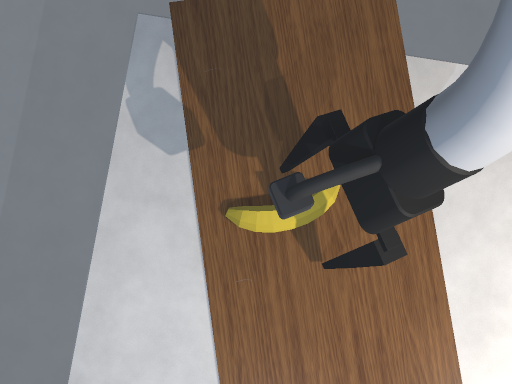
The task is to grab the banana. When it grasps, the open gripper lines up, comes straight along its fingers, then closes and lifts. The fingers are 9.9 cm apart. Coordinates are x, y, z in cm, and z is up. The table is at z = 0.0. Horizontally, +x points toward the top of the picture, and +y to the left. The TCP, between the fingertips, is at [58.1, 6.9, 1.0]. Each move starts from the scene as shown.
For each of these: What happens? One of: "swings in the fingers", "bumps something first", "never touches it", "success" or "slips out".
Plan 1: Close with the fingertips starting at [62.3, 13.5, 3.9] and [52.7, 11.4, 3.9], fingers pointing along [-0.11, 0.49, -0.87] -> never touches it
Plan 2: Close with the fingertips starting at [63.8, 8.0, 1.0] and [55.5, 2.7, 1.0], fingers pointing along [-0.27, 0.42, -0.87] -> success
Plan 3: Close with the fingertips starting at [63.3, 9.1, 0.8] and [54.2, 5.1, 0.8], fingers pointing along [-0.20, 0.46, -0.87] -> success
